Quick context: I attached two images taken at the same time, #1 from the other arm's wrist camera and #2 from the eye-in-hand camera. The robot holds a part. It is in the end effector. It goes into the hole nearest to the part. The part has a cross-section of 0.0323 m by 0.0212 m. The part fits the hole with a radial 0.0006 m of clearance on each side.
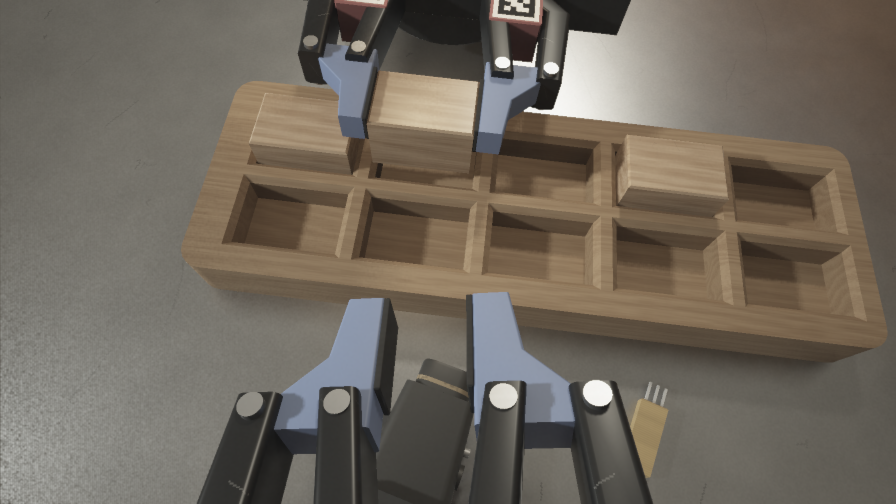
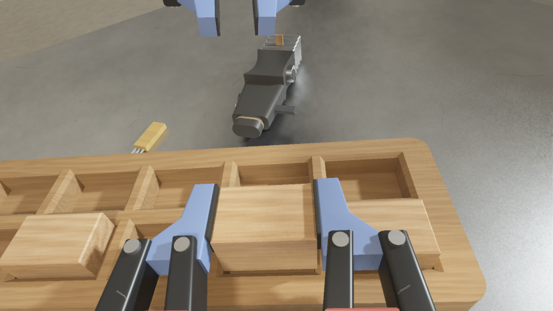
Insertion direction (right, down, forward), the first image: [-0.04, 0.42, 0.91]
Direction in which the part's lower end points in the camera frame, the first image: [-0.04, 0.42, 0.91]
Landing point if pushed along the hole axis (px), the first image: [424, 148]
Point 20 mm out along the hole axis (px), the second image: [262, 213]
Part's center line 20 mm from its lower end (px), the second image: [264, 213]
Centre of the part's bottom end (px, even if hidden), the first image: [424, 142]
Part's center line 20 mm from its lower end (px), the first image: [424, 104]
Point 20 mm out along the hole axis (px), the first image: [428, 115]
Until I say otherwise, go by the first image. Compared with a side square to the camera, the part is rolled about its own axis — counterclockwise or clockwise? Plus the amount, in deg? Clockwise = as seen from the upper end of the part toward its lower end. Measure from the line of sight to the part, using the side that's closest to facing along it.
Clockwise, 8°
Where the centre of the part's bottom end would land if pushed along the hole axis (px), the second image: [272, 246]
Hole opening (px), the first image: [427, 152]
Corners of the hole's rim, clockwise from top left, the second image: [229, 218], [311, 215], [315, 269], [221, 271]
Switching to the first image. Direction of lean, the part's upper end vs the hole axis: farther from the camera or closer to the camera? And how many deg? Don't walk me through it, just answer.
0°
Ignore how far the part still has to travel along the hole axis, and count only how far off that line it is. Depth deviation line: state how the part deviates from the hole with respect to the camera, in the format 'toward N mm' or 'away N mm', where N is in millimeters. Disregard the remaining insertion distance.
away 2.0 mm
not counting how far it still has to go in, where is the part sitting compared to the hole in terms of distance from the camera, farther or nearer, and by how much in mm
farther, 2.0 mm
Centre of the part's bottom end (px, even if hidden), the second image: [271, 242]
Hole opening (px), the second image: [268, 242]
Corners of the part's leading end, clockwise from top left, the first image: [384, 114], [472, 124], [467, 172], [375, 161]
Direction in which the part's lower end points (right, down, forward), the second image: [0.10, 0.68, 0.73]
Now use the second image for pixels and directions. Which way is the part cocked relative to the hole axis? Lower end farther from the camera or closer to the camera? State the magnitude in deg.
0°
